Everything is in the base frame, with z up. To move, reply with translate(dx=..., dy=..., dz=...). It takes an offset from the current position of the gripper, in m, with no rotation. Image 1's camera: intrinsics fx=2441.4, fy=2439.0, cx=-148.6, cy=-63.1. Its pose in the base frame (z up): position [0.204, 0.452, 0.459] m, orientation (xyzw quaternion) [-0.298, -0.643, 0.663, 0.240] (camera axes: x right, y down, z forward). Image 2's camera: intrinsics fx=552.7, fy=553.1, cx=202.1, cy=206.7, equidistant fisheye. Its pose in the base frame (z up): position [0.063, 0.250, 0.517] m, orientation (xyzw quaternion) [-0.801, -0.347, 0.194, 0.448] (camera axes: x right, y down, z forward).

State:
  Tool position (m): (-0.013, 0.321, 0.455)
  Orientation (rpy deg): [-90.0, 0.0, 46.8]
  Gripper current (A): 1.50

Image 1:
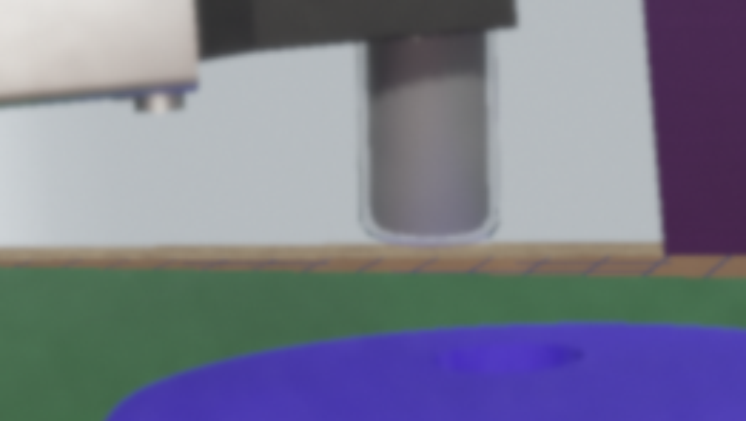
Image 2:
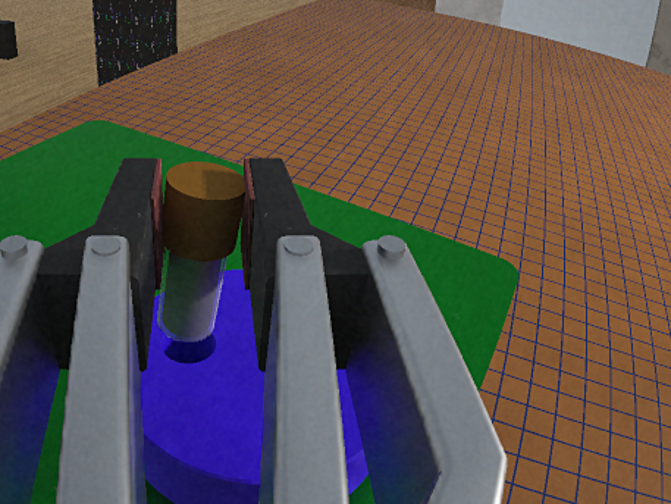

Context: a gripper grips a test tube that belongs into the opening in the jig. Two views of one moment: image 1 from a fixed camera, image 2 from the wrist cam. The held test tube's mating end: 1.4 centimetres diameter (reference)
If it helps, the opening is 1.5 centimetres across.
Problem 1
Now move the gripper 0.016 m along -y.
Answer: translate(dx=0.000, dy=-0.016, dz=0.000)
